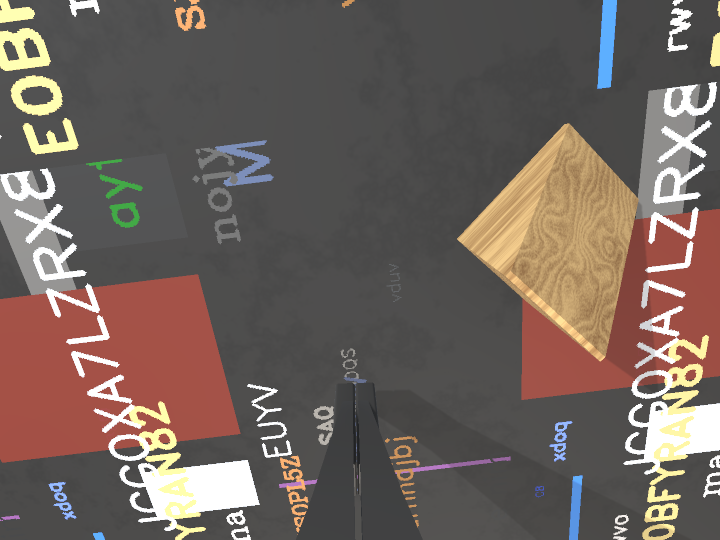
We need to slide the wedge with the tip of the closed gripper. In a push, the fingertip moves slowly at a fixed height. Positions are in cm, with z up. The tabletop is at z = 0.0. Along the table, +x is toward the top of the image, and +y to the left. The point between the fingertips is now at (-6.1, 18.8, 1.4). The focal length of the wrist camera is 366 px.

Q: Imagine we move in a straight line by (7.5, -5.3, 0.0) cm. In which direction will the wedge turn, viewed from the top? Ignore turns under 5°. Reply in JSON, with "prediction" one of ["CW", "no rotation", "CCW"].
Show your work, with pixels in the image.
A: The push goes from (355, 396) to (500, 217).
In the image, it goes mostly up.
The center of mass is at (550, 244). Projected to the push's height, it's at (545, 242).
The push's line passes left of the center of mass.
Pushing up, left of the center of mass, turns it clockwise.
Answer: {"prediction": "CW"}
